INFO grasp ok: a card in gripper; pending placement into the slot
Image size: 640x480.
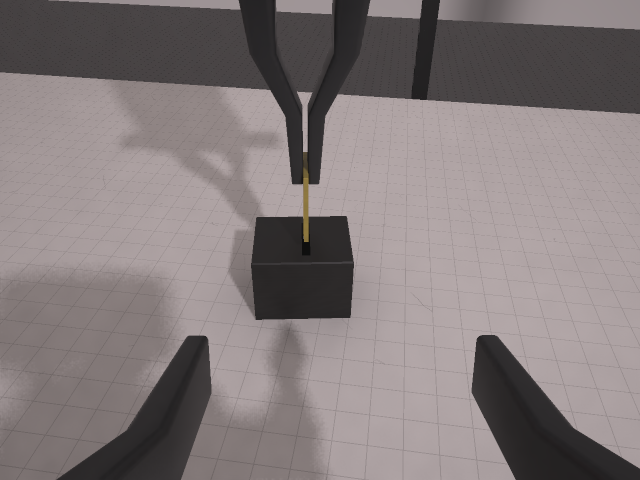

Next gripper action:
It's lined up and straight, so guide it straight in.
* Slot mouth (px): [305, 238]
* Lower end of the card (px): [305, 226]
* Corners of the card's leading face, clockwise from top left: [303, 212], [307, 212], [308, 242], [303, 242]
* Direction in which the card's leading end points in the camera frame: [-0.02, 0.81, 0.58]
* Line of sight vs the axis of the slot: 54°
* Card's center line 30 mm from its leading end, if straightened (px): [305, 168]
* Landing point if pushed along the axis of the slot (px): [305, 237]
